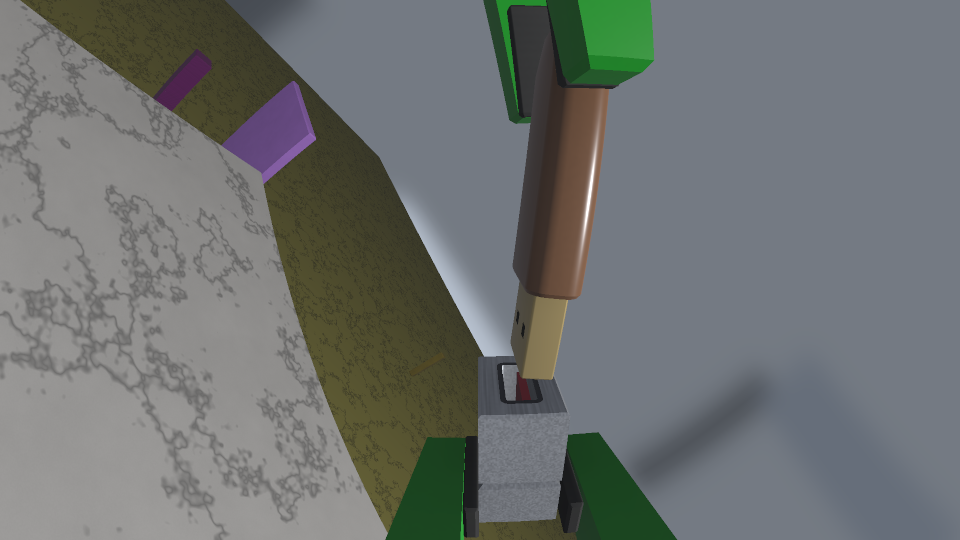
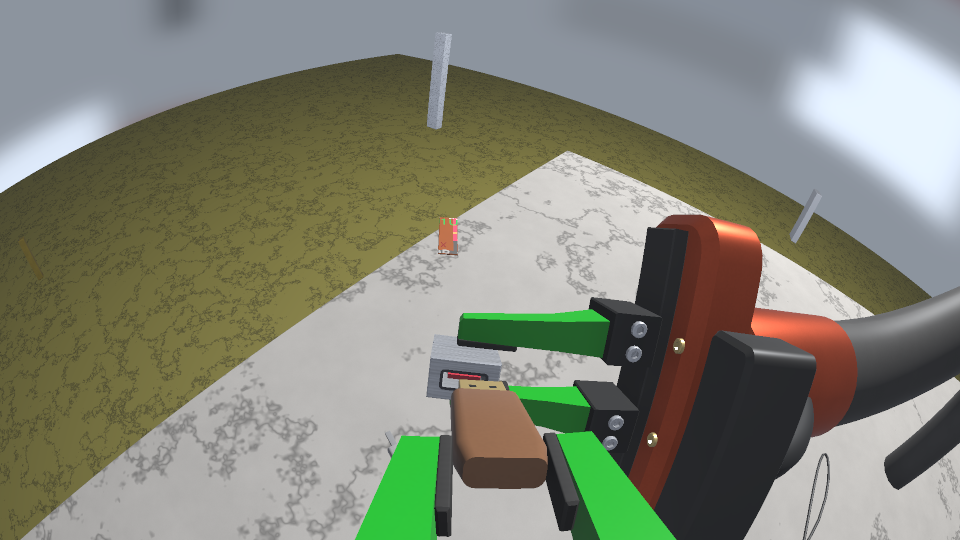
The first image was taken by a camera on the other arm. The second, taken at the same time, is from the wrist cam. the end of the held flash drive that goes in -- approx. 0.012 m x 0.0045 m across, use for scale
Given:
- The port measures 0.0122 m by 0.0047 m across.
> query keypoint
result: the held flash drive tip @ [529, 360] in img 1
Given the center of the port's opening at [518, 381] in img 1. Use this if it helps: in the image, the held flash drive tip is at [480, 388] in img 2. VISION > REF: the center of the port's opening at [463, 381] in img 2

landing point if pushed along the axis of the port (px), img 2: [478, 379]
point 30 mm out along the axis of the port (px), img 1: [522, 191]
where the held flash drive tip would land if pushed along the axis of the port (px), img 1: [527, 394]
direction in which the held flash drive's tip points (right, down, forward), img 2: [-0.09, -0.01, 1.00]
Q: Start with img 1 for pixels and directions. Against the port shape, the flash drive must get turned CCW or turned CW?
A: CW
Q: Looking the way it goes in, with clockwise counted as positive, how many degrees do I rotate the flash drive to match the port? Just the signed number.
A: +2
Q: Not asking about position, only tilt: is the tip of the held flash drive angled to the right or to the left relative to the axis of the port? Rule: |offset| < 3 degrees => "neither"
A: left
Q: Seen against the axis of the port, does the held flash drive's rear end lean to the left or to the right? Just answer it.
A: right
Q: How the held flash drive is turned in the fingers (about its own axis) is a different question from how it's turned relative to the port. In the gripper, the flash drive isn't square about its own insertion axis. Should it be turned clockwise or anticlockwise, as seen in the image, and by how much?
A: anticlockwise, 5°
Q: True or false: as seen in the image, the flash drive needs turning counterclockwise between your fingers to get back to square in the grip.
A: True
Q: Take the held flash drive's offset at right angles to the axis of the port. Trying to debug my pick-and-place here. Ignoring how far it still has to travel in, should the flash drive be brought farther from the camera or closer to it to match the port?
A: Farther
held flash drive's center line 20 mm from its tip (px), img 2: [487, 414]
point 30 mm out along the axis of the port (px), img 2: [466, 435]
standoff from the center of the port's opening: 5.8 mm
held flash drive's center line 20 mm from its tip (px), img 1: [551, 224]
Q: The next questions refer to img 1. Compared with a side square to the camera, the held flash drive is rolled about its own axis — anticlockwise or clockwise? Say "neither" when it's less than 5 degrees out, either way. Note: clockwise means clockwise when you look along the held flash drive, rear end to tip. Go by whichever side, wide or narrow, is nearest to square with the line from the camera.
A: anticlockwise
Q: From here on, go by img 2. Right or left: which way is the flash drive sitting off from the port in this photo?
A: right
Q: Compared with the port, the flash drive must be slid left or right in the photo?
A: Left
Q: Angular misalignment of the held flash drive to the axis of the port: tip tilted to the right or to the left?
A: left
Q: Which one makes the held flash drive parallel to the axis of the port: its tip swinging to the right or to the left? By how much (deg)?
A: 2 degrees right
